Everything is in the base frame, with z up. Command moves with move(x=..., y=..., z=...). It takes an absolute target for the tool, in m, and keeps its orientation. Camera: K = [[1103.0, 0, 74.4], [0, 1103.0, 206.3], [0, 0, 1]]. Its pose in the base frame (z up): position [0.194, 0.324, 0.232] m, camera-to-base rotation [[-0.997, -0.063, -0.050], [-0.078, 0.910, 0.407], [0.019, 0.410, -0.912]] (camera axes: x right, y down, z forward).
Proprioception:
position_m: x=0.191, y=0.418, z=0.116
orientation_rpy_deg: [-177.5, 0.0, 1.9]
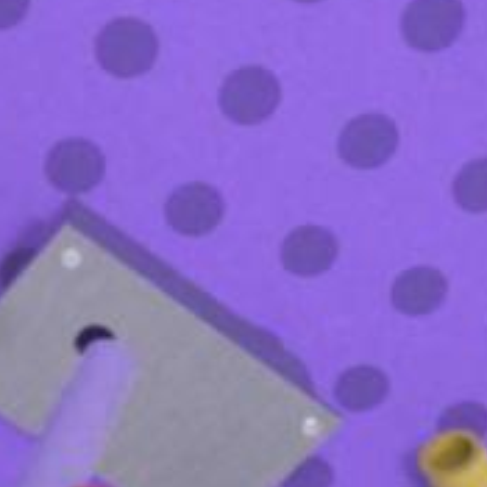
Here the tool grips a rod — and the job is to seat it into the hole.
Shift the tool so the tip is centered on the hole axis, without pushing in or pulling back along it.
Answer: move(x=0.189, y=0.450, z=0.116)

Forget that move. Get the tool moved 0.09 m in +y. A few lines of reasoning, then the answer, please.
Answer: Now at x=0.191, y=0.418, z=0.116
Move by x=0.000, y=0.090, z=0.000
x: 0.191 + 0.000 = 0.191
y: 0.418 + 0.090 = 0.508
z: 0.116 + 0.000 = 0.116
Answer: move(x=0.191, y=0.508, z=0.116)
